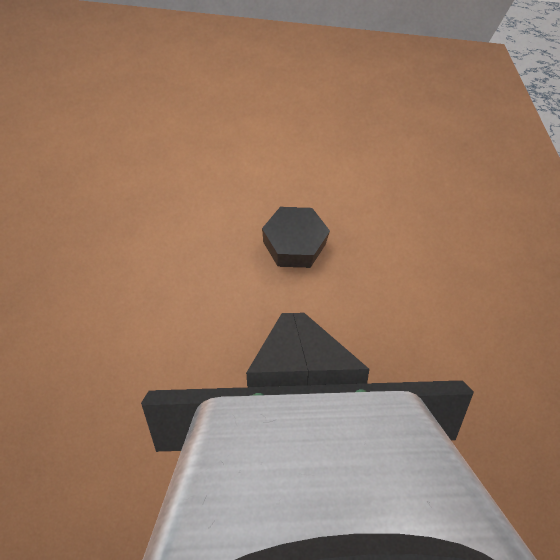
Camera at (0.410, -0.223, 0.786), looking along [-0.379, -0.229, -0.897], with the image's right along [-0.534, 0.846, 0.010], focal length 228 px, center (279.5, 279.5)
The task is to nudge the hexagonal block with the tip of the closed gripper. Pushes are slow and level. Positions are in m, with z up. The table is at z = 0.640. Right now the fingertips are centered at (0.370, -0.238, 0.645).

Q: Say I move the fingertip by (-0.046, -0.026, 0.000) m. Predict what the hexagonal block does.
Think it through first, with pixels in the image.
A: The push goes from (292, 319) to (294, 249).
In the image, it goes mostly up.
The center of mass is at (295, 236).
The push's line passes through the center of mass.
Pushing up, through the center of mass, slides it with almost no turn.
Answer: It slides along with almost no turn.

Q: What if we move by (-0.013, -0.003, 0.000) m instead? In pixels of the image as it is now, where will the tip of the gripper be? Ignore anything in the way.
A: (299, 301)

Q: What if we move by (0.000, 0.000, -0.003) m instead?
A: (292, 320)
